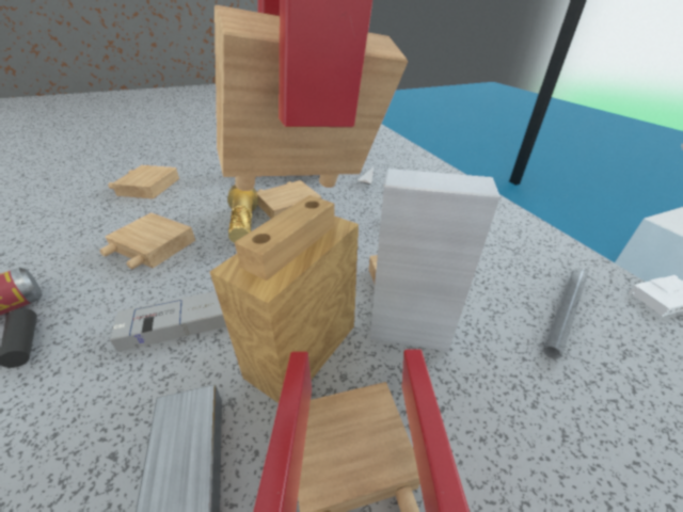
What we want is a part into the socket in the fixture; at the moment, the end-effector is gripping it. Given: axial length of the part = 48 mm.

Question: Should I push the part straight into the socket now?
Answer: Not yet. Swing the part's tail end 13° left and 19° to the far side, pivoting on its bottom. Twist it 34° counterclockwise, as seen from its tail end. Shift the part 1.1 mm left and 2.0 mm to the far side. Then slide it straight in.

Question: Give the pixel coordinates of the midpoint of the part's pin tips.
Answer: (287, 184)

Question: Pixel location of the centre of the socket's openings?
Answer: (288, 220)

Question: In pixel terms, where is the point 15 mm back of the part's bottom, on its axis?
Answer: (295, 149)

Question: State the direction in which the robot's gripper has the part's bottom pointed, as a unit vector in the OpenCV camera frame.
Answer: [-0.28, 0.56, 0.78]

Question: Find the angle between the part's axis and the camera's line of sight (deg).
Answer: 48

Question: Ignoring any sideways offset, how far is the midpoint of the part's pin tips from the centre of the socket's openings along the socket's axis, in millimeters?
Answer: 15.7 mm

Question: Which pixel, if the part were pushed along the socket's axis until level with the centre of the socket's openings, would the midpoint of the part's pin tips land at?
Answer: (291, 222)

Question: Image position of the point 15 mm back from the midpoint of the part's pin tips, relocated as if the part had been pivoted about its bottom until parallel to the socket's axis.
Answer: (283, 140)

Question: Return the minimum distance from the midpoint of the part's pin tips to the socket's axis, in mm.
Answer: 2.3
